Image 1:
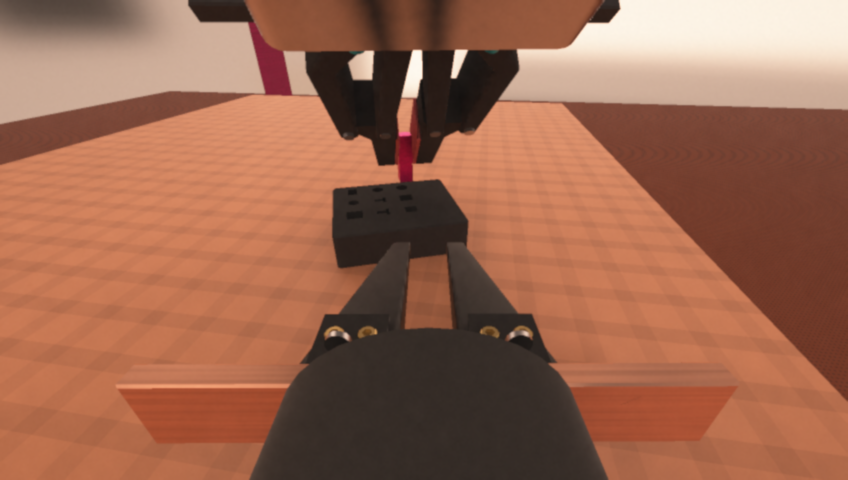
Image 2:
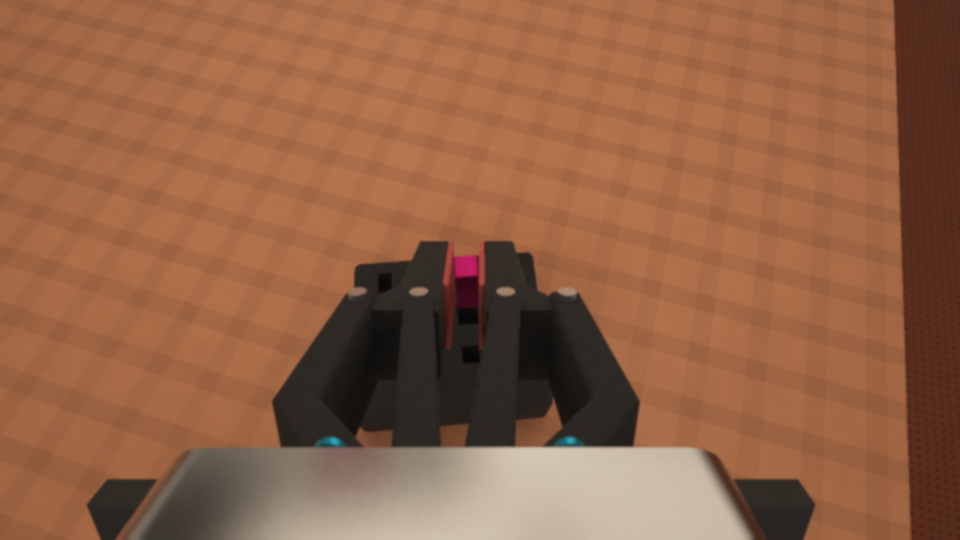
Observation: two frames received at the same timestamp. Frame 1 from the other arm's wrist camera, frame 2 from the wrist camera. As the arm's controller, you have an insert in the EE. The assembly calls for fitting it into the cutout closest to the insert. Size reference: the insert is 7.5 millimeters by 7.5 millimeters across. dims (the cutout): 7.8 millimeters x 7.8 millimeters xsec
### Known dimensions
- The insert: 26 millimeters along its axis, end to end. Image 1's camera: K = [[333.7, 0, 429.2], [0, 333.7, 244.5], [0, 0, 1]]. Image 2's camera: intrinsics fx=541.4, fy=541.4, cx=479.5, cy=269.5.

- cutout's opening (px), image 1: [406, 197]
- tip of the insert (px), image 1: [405, 179]
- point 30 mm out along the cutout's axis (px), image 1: [404, 146]
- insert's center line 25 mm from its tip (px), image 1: [403, 136]
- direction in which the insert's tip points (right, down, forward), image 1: [0.00, 0.84, 0.55]
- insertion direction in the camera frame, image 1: [0.00, 0.84, 0.54]
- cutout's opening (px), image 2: [467, 314]
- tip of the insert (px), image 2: [468, 298]
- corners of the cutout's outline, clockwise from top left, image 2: [456, 305], [477, 303], [479, 323], [458, 325]
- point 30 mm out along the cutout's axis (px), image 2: [466, 280]
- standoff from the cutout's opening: 10.2 mm
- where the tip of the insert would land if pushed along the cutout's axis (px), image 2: [468, 308]
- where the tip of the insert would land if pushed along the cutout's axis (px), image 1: [406, 195]
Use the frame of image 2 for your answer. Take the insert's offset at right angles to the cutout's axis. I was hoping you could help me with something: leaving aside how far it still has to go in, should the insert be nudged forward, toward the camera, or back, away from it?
forward
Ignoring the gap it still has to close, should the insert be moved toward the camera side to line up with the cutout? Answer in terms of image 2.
Yes
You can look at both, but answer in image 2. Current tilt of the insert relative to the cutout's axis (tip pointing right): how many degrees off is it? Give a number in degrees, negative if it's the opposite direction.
0.3
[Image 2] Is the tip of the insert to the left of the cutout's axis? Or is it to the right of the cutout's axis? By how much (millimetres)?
right, 0.3 mm
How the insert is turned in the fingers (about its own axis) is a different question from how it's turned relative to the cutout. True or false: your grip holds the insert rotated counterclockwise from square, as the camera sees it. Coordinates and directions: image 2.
True
